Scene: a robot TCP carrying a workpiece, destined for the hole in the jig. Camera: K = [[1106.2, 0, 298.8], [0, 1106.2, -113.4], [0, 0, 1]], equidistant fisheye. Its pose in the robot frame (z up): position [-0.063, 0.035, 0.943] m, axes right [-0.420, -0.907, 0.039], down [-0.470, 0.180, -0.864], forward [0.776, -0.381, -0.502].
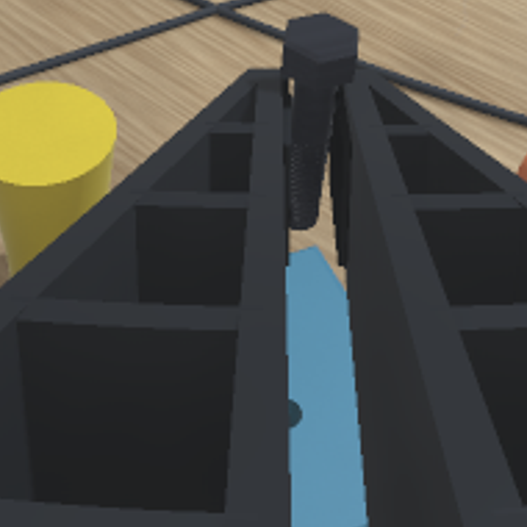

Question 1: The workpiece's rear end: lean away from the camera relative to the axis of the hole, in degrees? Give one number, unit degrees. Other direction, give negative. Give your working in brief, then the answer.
Tip at [297, 217]
20 mm back along its center line: [314, 92]
If it were straight, that would be at [304, 93]
The difference has a component of 1.6 px away from the camera
At about 5.94 px/mm, that's 1.6 / 5.94 = 0.3 mm
Its rear end leans asin(0.3 / 20) = 1° that way, so its tip points towards the camera
Answer: 1

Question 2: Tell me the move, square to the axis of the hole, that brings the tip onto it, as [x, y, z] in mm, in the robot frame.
[0.1, 0.6, 0.0]

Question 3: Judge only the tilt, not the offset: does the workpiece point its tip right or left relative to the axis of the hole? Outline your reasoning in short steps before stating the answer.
Tip at [297, 217]
20 mm back along its center line: [314, 92]
If it were straight, that would be at [304, 93]
The difference has a component of 9.6 px right
At about 9.14 px/mm, that's 9.6 / 9.14 = 1.1 mm
Its rear end leans asin(1.1 / 20) = 3° that way, so its tip points left
Answer: Left

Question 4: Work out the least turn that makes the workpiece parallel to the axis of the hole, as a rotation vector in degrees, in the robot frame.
[-3, 1, 0]

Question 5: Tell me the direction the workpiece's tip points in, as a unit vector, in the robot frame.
[0.01, 0.05, -1.00]

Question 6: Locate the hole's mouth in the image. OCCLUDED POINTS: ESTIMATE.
[282, 413]

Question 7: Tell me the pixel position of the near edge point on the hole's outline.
[281, 429]

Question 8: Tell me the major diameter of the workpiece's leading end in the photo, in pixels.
40 px

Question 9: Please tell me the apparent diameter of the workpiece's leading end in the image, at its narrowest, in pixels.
28 px

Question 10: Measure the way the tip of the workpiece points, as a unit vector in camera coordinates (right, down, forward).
[-0.09, 0.87, 0.49]

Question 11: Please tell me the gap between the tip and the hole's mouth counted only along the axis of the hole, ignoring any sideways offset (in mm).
44.4 mm

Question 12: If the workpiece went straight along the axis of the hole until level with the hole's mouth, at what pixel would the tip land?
[286, 413]
